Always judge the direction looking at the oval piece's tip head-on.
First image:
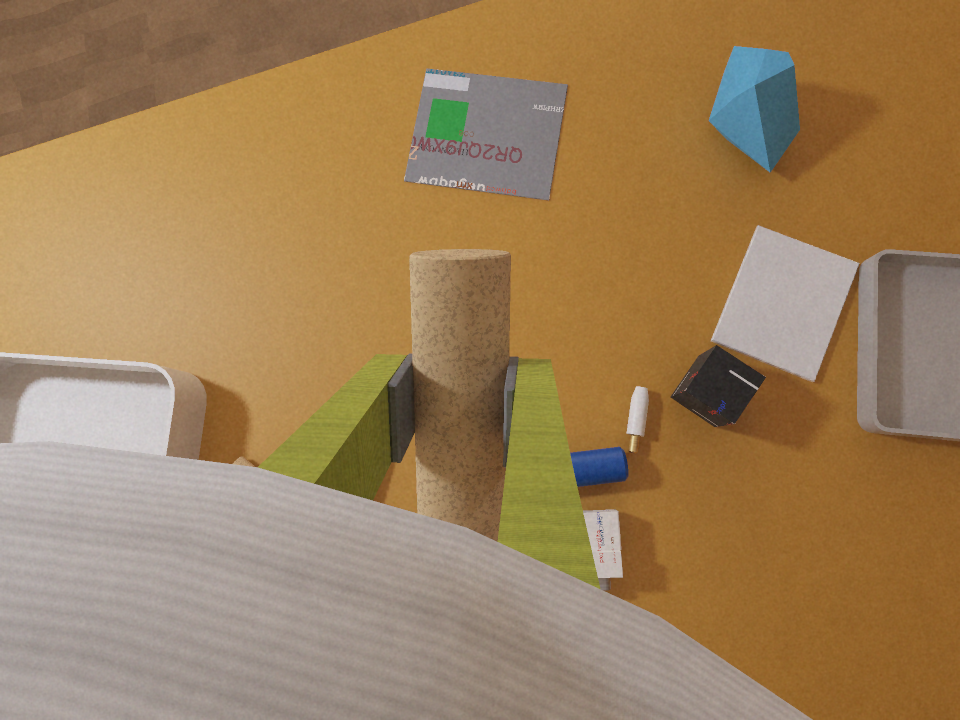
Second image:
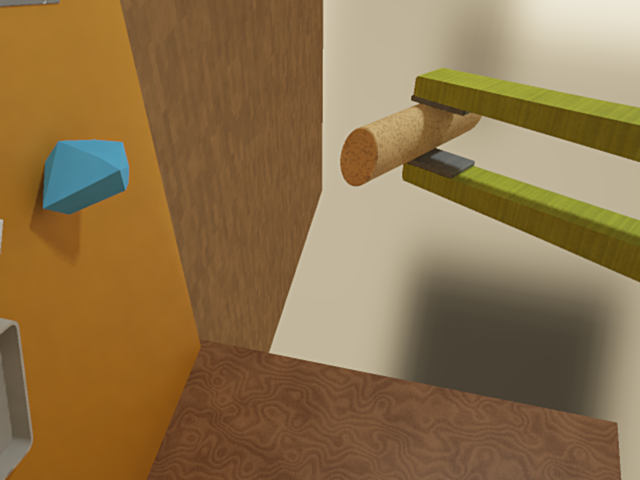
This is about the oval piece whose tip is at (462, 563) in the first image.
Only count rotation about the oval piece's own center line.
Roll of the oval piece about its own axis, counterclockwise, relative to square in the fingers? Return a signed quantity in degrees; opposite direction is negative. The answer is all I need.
-14
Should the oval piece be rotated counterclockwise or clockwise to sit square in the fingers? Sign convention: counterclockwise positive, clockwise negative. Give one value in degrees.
14
